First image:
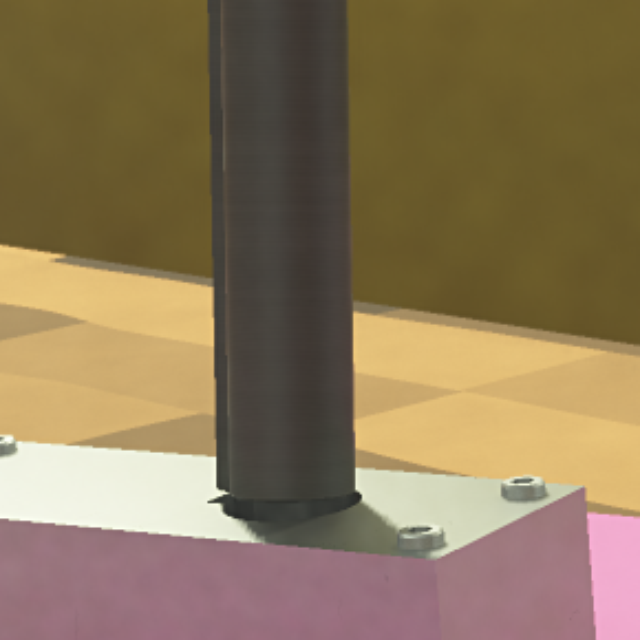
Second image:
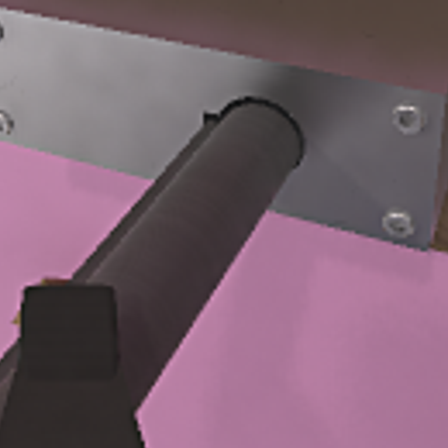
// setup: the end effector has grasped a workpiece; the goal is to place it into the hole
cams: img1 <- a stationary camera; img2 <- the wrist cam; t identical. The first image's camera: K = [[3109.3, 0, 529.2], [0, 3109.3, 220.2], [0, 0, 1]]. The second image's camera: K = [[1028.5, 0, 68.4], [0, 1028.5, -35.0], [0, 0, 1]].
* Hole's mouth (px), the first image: (291, 502)
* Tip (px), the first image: (292, 494)
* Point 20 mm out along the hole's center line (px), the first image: (277, 343)
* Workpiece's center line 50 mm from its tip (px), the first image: (285, 87)
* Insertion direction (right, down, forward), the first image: [0.07, 0.98, 0.16]
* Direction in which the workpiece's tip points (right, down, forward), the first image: [0.01, 1.00, 0.05]
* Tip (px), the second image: (259, 141)
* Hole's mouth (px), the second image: (259, 137)
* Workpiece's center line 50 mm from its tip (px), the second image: (151, 288)
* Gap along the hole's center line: 1.1 mm
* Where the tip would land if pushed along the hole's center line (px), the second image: (261, 138)
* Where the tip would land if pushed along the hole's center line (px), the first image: (293, 503)
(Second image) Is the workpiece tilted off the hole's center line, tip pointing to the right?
Yes
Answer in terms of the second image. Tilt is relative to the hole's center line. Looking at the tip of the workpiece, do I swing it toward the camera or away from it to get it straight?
Toward
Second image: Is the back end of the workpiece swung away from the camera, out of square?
No
